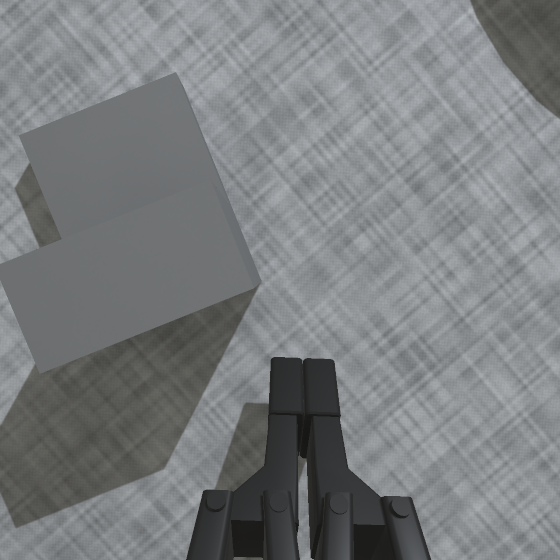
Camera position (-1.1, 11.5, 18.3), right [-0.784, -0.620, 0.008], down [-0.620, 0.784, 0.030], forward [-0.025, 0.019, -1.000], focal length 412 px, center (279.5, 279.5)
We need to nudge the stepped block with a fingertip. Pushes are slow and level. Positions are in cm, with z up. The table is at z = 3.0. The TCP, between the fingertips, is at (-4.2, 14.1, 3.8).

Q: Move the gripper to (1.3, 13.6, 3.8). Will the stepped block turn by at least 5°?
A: No
